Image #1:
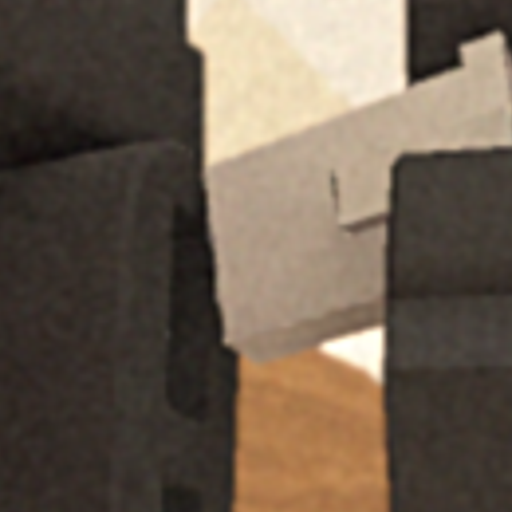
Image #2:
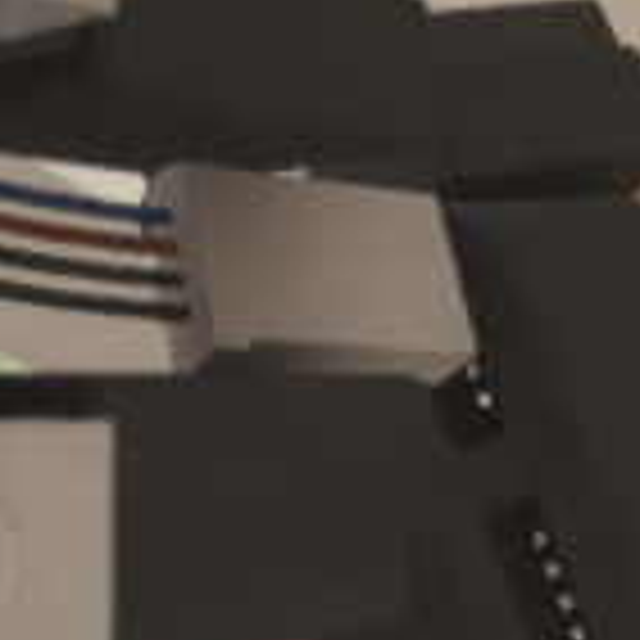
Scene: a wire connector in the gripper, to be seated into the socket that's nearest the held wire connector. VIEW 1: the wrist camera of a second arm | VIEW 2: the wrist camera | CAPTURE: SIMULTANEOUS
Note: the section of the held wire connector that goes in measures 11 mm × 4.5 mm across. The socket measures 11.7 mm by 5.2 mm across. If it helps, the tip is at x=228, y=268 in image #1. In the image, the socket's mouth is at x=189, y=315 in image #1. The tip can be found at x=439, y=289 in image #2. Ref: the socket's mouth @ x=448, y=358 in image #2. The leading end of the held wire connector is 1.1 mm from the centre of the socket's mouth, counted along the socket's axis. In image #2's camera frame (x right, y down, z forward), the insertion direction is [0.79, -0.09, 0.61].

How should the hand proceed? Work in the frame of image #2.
Tilt the wire connector's rear end 9° toward the bottom of the picture and 5° toward the viewer, pivoting on its tip. Shift the wire connector 4.3 mm toward the bottom of the picture and 1.0 mm away from the viewer. Then slide it straight in.

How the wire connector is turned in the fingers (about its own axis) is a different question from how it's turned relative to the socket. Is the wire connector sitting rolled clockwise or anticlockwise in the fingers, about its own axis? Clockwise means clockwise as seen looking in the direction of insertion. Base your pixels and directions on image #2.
anticlockwise
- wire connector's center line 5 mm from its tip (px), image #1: x=307, y=240
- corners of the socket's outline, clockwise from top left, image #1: x=173, y=196, x=213, y=232, x=205, y=428, x=164, y=404
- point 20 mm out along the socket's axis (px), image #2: x=168, y=394
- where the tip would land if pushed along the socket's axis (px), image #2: x=452, y=288
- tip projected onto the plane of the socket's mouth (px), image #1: x=211, y=270

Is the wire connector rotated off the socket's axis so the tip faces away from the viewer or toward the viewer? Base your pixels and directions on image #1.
toward
